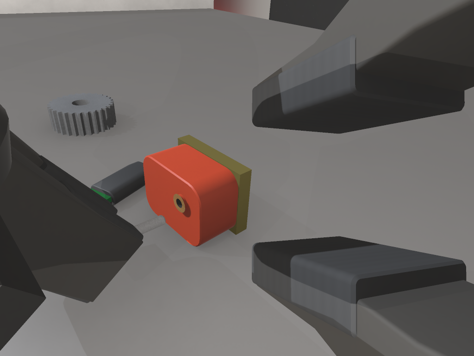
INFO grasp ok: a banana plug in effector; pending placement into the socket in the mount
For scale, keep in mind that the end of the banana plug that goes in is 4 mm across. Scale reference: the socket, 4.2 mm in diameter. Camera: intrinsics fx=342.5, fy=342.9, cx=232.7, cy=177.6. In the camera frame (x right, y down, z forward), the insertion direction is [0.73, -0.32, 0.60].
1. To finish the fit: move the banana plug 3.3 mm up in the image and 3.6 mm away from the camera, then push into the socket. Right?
Yes. It's already straight, so go ahead.
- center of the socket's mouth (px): (179, 203)
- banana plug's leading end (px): (163, 219)
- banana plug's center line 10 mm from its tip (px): (140, 229)
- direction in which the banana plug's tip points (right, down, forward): [0.74, -0.29, 0.61]
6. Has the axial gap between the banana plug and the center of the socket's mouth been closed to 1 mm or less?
no
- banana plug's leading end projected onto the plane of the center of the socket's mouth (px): (186, 208)
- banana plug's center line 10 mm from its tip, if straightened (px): (140, 229)
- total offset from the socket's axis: 4.9 mm
